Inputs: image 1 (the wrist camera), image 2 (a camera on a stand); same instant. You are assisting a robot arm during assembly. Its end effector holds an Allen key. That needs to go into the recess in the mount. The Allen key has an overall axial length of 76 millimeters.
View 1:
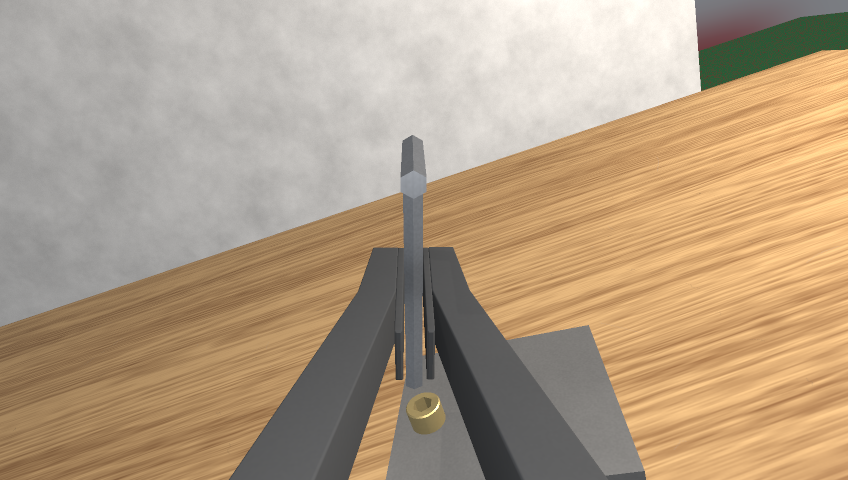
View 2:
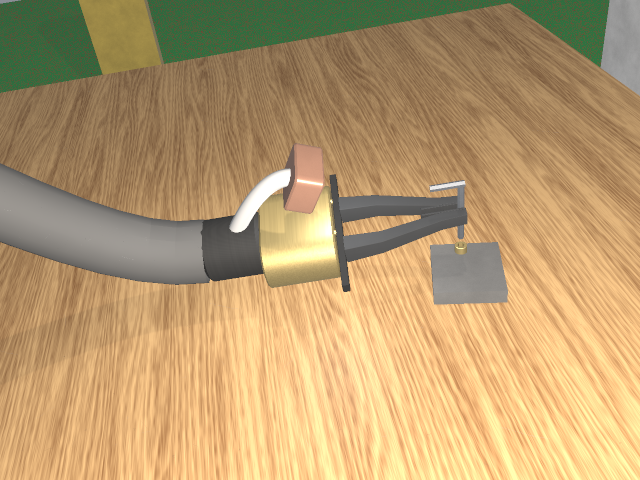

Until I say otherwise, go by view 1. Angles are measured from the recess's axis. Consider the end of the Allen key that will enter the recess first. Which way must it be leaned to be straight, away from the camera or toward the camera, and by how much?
Toward the camera, 7.6°
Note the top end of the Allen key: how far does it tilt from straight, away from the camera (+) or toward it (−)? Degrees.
-7.6°
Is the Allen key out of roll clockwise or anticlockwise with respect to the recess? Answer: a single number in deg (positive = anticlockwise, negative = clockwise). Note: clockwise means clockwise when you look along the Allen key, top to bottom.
6.9
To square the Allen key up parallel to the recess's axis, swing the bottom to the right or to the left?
Right
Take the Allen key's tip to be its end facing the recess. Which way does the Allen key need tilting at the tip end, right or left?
Right
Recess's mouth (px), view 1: [422, 404]
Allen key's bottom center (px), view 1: [414, 383]
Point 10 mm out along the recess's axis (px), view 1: [412, 379]
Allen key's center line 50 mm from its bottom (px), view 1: [413, 235]
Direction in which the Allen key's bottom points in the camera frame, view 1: [0.00, 0.90, 0.44]
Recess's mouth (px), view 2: [460, 244]
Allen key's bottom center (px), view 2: [460, 237]
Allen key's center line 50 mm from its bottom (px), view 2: [461, 201]
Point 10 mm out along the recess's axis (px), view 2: [461, 235]
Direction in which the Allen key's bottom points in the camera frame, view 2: [0.16, 0.58, 0.80]
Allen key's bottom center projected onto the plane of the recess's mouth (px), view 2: [460, 244]
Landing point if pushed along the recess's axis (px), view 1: [422, 404]
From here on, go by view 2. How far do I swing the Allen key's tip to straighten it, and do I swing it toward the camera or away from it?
17.2°, toward the camera
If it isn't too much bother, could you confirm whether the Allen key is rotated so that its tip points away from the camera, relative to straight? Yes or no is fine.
Yes
